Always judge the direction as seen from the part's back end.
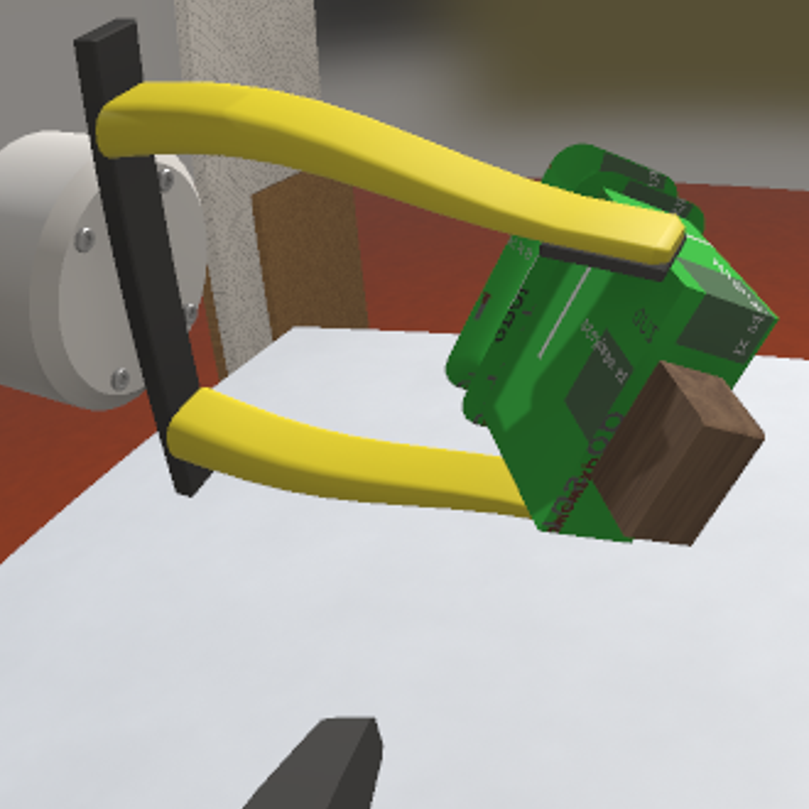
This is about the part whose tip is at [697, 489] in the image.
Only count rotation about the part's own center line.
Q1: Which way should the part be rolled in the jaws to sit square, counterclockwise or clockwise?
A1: clockwise
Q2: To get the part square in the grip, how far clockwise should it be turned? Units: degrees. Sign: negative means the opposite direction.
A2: 27
